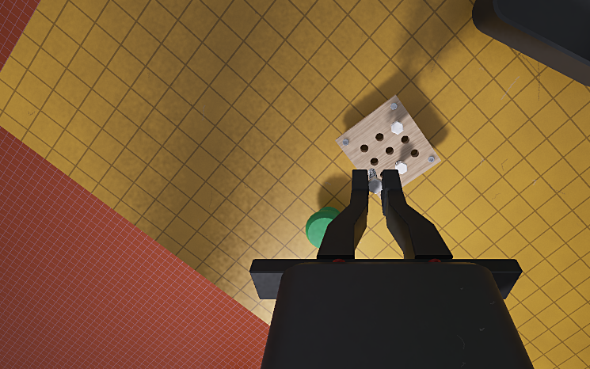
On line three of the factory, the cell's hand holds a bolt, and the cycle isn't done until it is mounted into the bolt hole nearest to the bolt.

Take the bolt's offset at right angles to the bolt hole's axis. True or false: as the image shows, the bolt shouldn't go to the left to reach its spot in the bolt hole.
True
